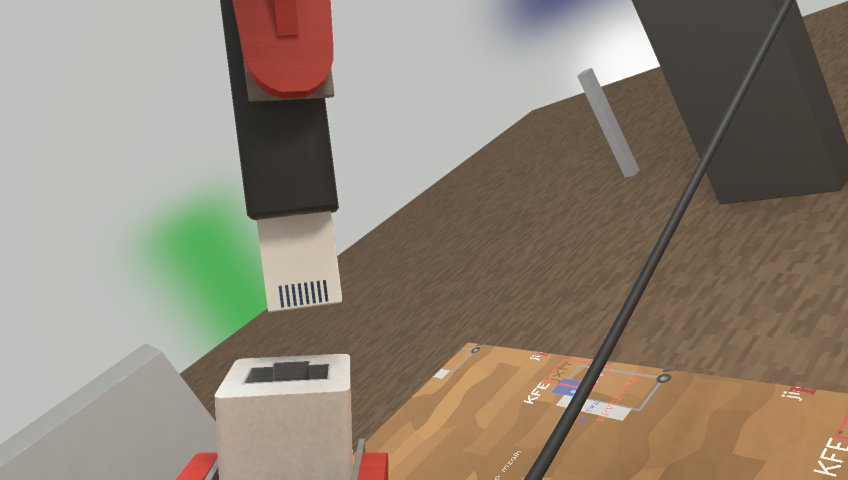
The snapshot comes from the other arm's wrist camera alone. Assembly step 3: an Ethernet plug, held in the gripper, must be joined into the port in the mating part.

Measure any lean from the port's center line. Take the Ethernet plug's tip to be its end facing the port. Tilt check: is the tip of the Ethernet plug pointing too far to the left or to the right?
right

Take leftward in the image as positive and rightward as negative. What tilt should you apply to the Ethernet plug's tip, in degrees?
5.0°

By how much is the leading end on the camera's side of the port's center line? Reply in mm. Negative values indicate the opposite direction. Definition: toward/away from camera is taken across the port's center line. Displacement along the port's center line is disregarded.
-4.1

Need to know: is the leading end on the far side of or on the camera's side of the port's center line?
Far side

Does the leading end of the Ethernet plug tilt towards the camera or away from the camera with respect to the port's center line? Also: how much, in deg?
Towards, 7.3°
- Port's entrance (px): (288, 373)
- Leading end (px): (306, 305)
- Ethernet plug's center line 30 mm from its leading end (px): (283, 124)
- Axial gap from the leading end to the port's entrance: 9.8 mm
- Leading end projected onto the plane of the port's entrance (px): (308, 363)
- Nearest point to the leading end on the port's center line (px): (286, 312)
